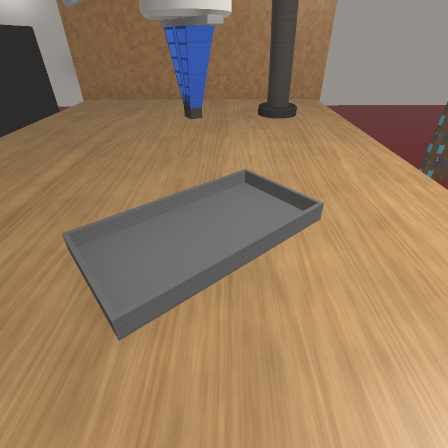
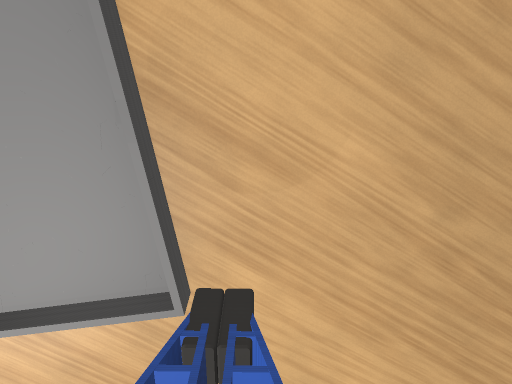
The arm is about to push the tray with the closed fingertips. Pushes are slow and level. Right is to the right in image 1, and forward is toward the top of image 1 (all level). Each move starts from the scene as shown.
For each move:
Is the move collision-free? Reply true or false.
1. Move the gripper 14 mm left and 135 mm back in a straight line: true
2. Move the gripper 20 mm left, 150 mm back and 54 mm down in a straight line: true
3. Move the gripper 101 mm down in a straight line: false
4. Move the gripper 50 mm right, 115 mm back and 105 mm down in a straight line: false
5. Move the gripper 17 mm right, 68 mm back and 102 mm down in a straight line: false
